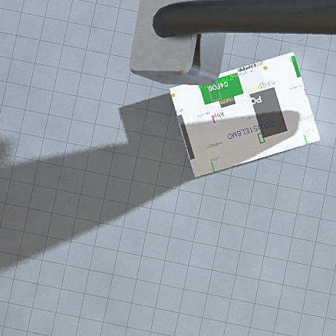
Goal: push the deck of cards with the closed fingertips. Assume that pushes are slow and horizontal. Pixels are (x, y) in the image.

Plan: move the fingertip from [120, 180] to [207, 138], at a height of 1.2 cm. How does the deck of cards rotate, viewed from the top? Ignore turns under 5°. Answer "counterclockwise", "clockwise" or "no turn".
no turn
